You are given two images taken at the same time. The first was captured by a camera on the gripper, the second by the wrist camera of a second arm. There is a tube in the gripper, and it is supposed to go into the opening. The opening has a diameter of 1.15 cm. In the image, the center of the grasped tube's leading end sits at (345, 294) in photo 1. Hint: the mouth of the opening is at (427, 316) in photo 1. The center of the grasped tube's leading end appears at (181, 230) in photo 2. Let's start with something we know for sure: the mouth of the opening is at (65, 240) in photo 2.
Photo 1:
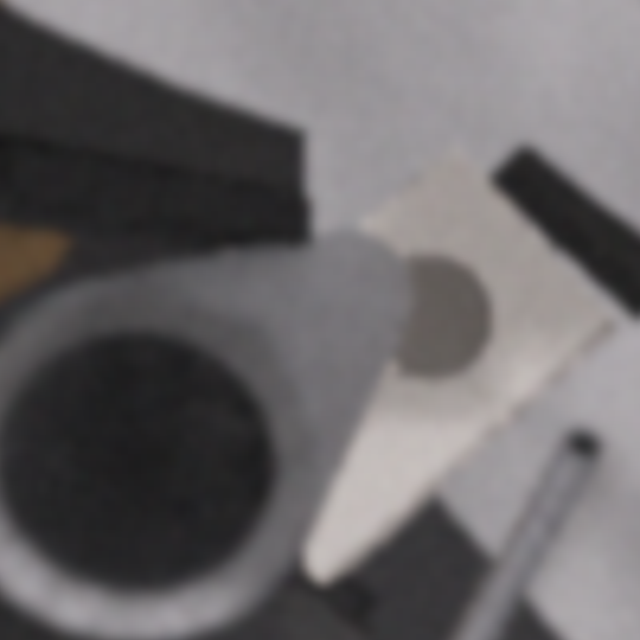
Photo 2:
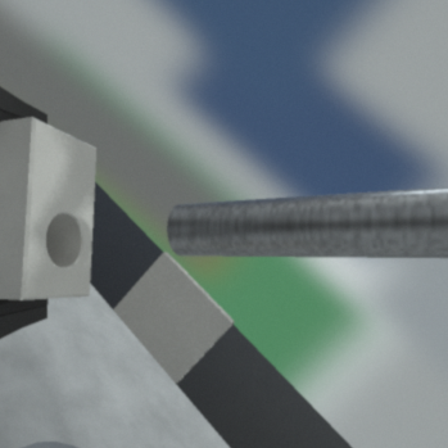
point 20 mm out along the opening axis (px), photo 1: (399, 304)
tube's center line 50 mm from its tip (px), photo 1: (298, 332)
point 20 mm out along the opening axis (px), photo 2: (150, 240)
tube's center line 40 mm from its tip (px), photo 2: (413, 223)
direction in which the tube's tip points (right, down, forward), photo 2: [-0.86, 0.01, 0.51]
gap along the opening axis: 25.4 mm
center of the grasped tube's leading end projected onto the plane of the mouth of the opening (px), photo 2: (74, 231)
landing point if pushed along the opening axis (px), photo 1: (389, 310)
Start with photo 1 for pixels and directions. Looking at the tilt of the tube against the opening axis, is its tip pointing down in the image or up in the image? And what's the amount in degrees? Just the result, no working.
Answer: up, 6°
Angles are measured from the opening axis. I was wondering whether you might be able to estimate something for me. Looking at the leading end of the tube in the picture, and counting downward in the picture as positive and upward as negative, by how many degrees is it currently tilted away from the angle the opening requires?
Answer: -6°
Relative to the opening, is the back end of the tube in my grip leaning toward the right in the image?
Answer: Yes
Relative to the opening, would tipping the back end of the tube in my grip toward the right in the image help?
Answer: No
